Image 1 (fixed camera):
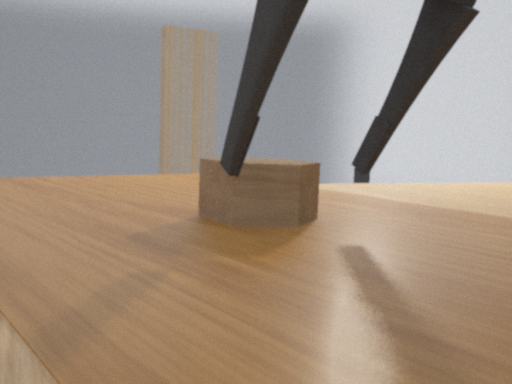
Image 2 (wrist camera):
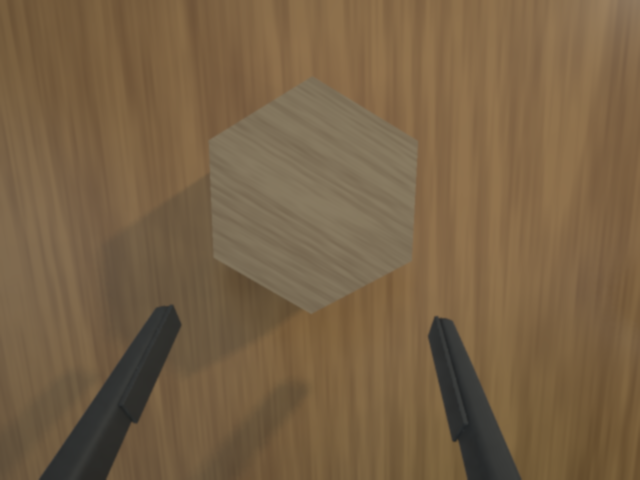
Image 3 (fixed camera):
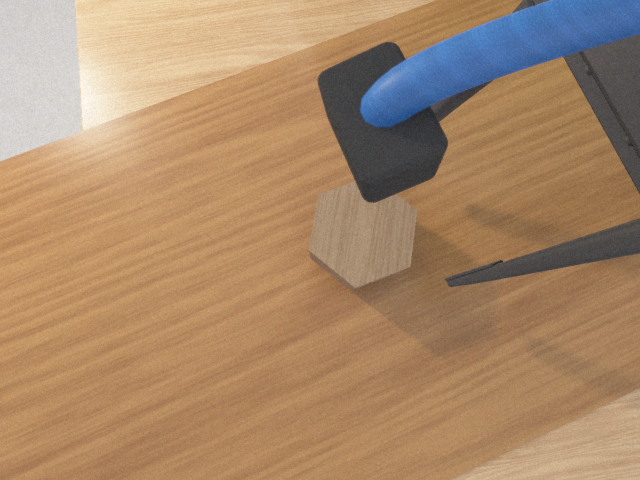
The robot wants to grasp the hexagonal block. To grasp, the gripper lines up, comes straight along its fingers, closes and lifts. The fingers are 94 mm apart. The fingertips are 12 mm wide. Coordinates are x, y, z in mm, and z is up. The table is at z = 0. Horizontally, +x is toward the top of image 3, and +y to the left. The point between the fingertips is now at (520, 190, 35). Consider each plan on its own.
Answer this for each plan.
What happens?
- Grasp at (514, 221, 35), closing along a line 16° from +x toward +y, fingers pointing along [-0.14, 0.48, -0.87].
It's held firmly, and lifts cleanly.
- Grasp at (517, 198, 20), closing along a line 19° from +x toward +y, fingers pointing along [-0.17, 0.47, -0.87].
A finger catches its edge, and pushes it aside.
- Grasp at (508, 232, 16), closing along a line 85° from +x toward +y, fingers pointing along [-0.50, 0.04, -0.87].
It's held firmly, and lifts cleanly.
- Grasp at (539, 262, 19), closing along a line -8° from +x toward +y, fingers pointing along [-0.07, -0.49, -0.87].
A finger hits the hexagonal block on the way in.
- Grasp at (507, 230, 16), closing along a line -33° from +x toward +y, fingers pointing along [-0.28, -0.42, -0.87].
It's held firmly, and lifts cleanly.
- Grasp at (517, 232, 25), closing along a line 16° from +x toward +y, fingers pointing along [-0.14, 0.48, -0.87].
It's held firmly, and lifts cleanly.
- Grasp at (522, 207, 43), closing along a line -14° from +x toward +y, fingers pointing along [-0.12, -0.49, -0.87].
The fingers miss it, and close on air.
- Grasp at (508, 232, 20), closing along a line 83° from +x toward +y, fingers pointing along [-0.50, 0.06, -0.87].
It's held firmly, and lifts cleanly.
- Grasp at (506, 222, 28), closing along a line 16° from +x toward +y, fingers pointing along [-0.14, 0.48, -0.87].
It's held firmly, and lifts cleanly.
